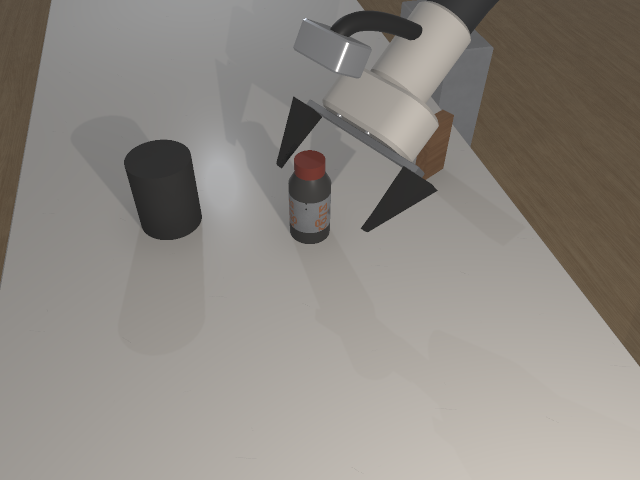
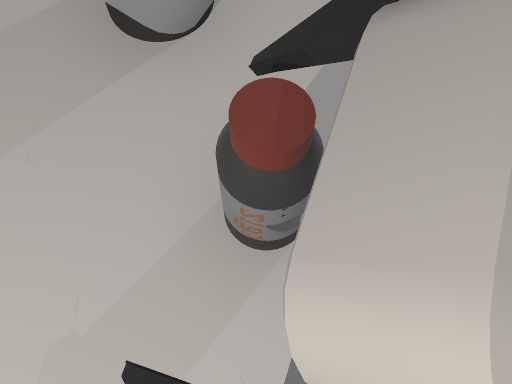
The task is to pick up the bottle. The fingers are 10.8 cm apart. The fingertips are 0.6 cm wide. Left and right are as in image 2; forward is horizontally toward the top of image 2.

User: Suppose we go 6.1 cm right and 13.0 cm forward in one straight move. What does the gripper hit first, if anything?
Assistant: The bottle
